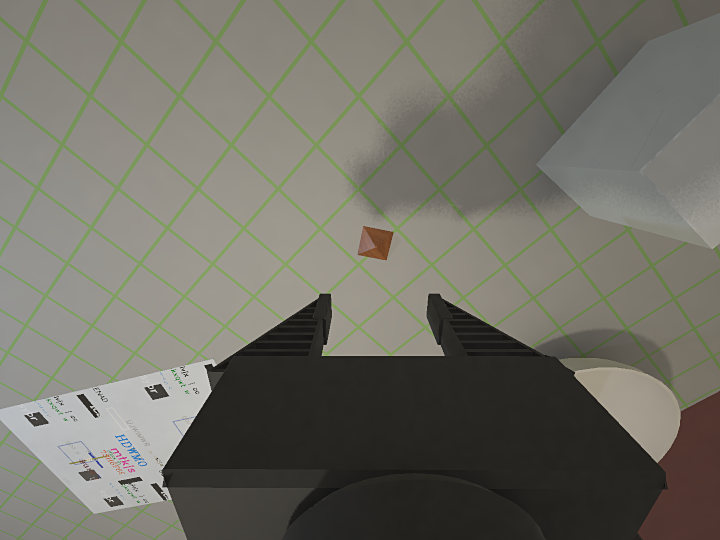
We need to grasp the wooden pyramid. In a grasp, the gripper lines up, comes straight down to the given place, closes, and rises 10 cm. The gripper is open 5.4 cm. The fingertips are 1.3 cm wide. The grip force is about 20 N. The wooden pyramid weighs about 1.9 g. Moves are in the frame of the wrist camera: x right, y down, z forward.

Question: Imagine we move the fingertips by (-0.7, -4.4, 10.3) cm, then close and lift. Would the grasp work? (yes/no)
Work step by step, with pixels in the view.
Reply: Open fingertips: (335, 244) and (394, 244)
Their height above the table: 0.5 cm
Way in: clear.
The fingers overlap it by 0.5 cm from their tips.
They meet a corner or a slope.
That's too steep for friction to hold.
Answer: no

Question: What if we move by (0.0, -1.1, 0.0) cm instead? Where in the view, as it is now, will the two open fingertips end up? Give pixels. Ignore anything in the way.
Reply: (331, 286) and (427, 286)

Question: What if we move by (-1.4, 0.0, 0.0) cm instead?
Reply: (307, 305) and (402, 305)
